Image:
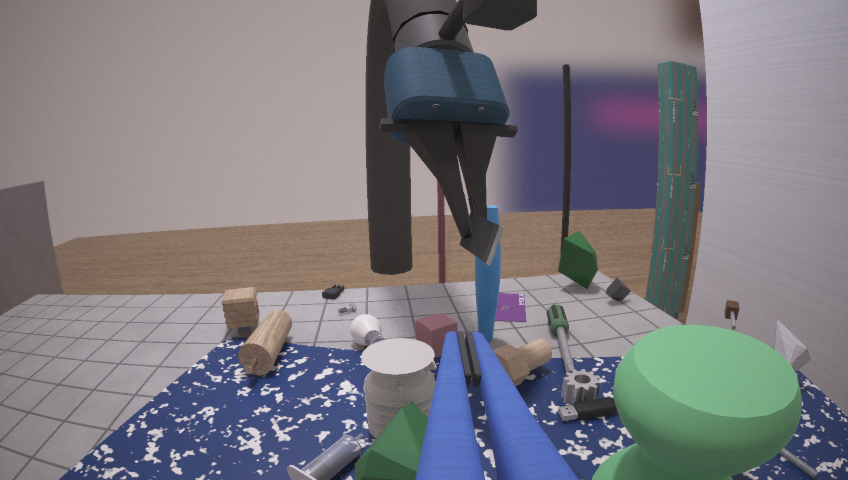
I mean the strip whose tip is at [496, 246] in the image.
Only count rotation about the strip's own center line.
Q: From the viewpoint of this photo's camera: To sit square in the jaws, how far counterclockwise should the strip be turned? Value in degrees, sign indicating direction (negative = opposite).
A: 18
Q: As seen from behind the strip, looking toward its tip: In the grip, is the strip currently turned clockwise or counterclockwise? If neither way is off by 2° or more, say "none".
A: Counterclockwise
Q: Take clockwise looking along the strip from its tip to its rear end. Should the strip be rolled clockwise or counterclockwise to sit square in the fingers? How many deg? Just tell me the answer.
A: Counterclockwise, 18°
